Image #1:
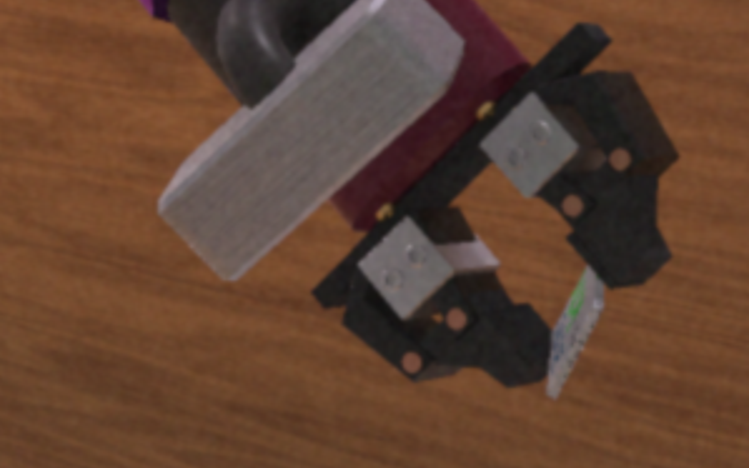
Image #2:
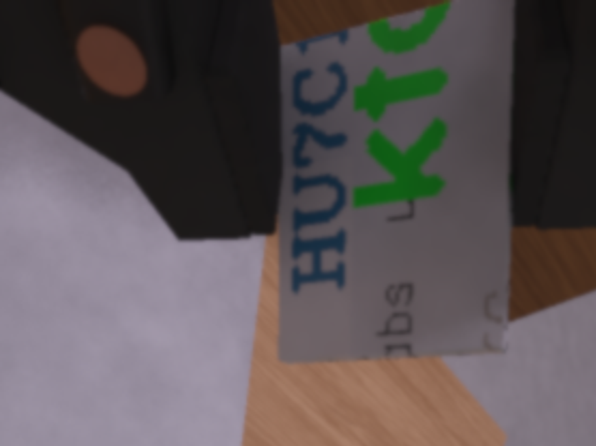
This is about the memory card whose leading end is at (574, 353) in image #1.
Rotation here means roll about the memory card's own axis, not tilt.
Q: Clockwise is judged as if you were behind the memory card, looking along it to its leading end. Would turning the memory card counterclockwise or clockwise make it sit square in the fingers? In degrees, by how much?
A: counterclockwise, 17.9 degrees
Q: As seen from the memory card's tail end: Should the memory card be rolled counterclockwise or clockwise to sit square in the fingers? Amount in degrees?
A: counterclockwise, 17.9 degrees
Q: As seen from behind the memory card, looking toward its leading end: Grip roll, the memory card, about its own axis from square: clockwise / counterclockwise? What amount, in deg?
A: clockwise, 17.9 degrees
